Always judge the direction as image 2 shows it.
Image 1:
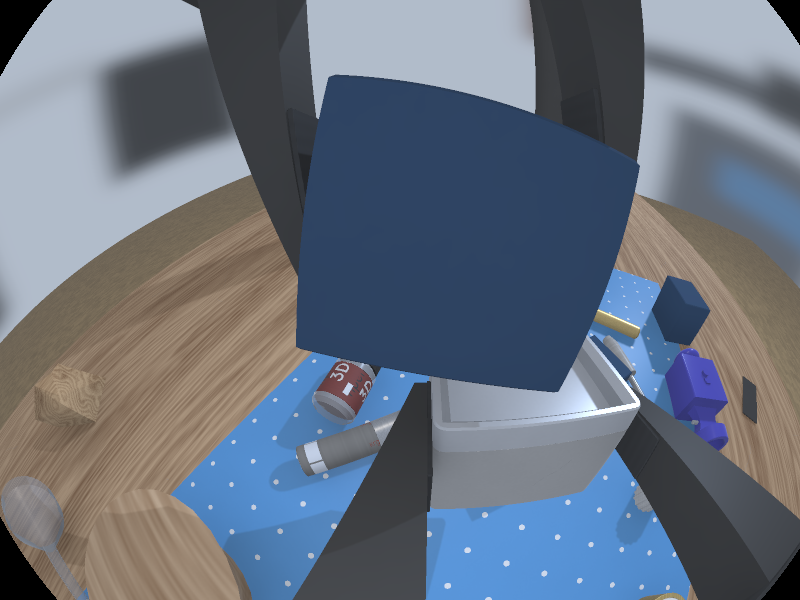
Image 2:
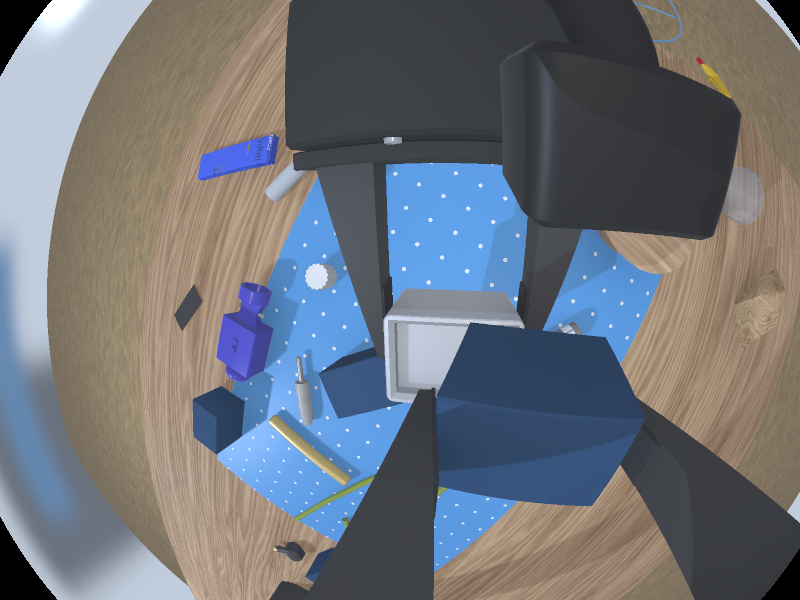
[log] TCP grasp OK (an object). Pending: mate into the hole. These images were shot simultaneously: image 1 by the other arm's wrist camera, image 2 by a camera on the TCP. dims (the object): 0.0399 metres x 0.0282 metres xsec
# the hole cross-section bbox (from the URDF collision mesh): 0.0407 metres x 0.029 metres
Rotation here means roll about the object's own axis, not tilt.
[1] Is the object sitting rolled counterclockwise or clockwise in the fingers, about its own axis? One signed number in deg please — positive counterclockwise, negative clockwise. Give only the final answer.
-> 1
